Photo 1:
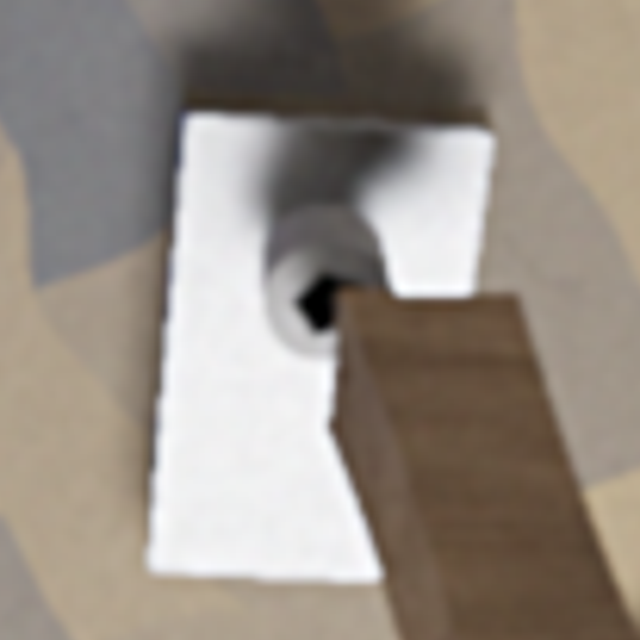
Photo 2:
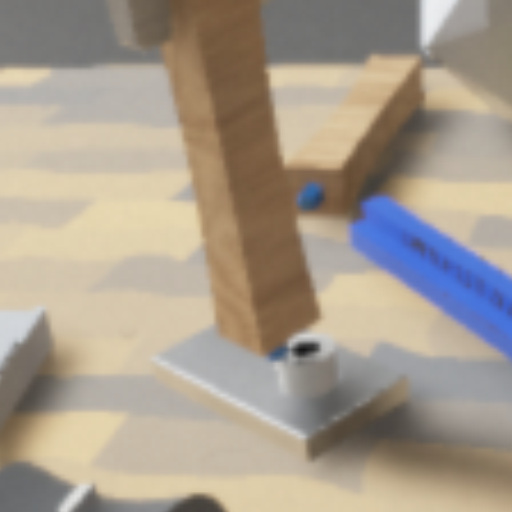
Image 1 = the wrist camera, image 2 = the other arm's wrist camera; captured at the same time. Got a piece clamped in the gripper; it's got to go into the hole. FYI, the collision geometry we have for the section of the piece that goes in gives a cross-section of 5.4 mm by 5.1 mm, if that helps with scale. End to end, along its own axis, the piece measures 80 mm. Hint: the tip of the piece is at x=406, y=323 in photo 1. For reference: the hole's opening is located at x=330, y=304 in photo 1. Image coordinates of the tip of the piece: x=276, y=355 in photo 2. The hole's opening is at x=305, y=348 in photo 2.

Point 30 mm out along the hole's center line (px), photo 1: x=364, y=515
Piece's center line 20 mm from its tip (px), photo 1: x=453, y=459
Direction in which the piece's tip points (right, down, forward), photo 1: [-0.05, -0.45, 0.89]
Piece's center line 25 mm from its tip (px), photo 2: x=250, y=235
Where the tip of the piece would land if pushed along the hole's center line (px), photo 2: x=277, y=362
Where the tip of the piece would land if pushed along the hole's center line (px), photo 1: x=404, y=314

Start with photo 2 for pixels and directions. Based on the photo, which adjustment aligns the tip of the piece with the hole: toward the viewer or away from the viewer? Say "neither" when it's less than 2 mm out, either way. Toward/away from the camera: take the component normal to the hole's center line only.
Away

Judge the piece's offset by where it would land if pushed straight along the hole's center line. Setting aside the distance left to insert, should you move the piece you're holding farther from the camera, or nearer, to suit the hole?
Farther

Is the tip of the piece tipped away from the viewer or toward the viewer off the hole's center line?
Away

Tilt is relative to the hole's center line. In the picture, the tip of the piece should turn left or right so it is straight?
left
